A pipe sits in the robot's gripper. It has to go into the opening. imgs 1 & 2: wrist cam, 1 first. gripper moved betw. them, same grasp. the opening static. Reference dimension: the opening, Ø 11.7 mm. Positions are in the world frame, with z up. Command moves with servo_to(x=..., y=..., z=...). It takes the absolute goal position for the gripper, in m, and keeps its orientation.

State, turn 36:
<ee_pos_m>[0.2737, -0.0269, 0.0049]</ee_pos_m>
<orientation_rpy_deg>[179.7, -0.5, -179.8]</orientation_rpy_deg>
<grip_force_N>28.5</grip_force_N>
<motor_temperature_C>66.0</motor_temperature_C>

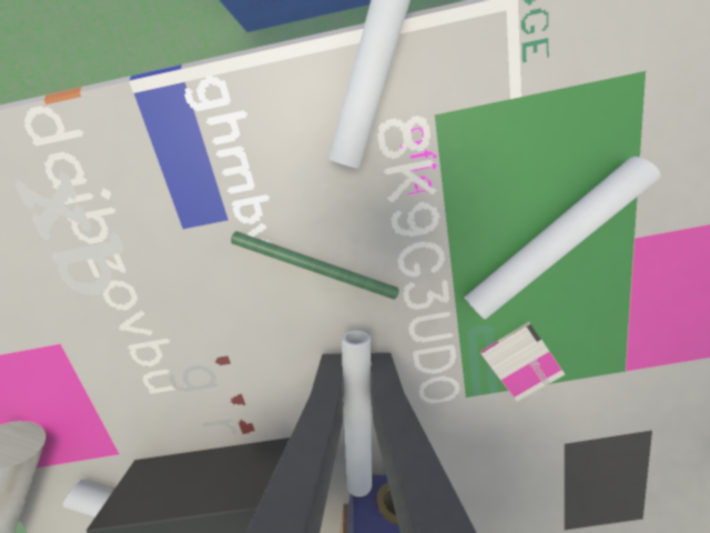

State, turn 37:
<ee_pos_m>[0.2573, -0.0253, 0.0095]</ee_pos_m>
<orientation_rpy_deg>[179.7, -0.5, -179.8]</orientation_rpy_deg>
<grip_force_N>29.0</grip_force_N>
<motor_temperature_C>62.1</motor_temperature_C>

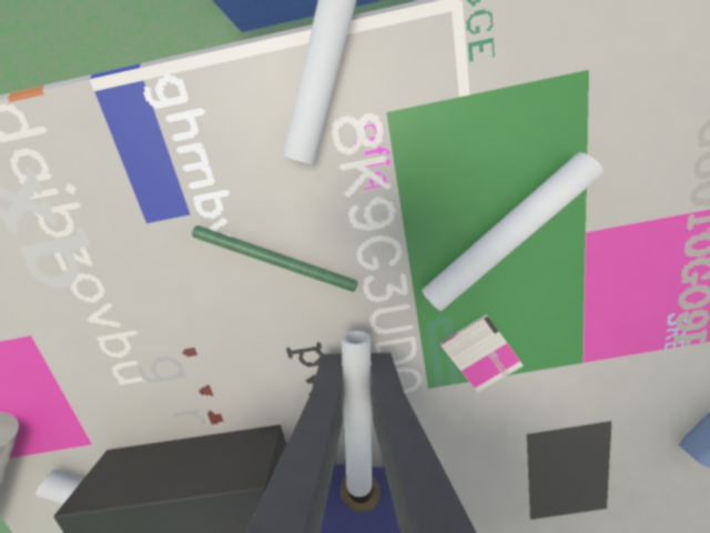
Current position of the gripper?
[0.2573, -0.0253, 0.0095]

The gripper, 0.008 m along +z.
servo_to(x=0.2573, y=-0.0253, z=0.0175)
